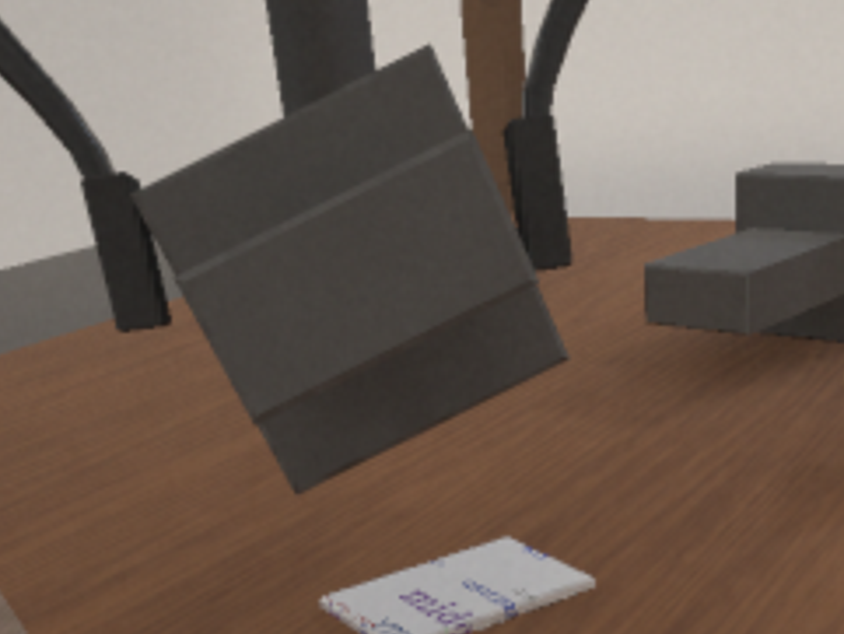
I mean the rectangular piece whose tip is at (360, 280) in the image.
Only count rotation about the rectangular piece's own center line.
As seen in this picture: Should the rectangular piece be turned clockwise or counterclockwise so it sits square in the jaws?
clockwise
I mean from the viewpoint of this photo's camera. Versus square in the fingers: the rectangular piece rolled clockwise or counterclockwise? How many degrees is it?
counterclockwise, 17.0 degrees
